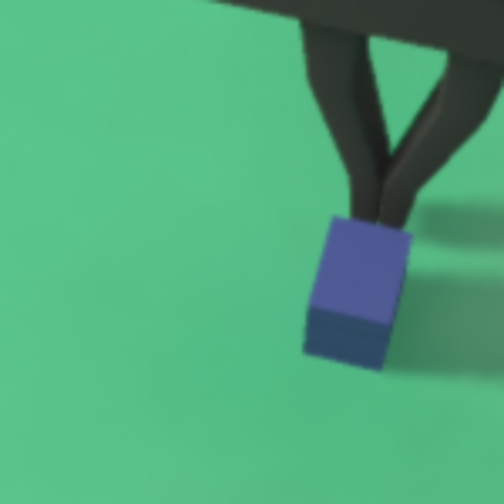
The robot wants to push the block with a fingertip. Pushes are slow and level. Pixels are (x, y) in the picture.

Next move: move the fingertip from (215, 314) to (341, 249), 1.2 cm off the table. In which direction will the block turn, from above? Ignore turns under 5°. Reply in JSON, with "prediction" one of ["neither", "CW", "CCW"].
{"prediction": "CW"}
